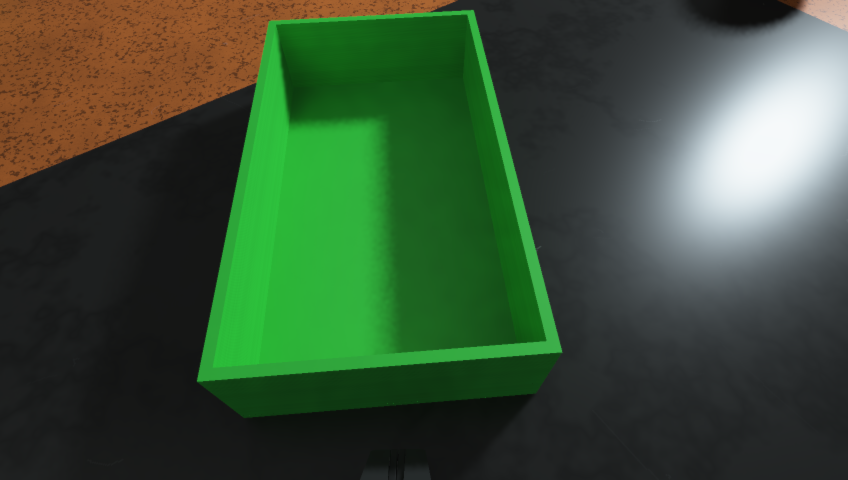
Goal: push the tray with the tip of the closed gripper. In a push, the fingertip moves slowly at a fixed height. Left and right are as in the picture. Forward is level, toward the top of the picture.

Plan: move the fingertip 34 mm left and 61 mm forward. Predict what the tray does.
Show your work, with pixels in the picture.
The push goes from [398, 453] to [322, 296].
In the picture, it goes mostly up.
The center of mass is at [381, 186]. Projected to the push's height, it's at [382, 191].
The push's line passes left of the center of mass.
Pushing up, left of the center of mass, turns it clockwise.
Answer: It slides, and turns clockwise by about 10° (seen from above).

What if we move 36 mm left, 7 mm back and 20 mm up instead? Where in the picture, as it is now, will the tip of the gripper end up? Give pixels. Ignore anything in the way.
[274, 466]

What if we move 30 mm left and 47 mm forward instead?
[326, 326]

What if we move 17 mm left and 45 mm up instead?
[325, 421]

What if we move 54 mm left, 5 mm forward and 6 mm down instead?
[251, 441]

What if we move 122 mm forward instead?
[406, 185]

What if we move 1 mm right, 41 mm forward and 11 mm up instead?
[403, 327]
